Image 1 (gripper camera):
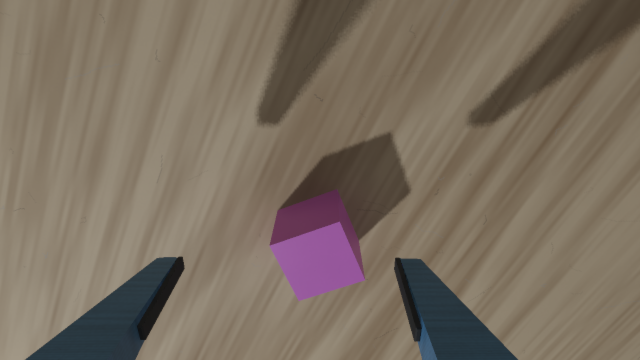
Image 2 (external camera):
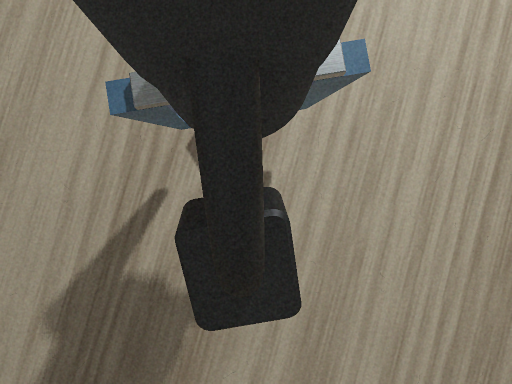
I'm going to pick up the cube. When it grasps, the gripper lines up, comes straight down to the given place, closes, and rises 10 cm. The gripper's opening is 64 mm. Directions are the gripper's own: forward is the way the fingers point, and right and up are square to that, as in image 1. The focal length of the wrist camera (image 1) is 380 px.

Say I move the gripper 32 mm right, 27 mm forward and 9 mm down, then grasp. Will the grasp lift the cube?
No
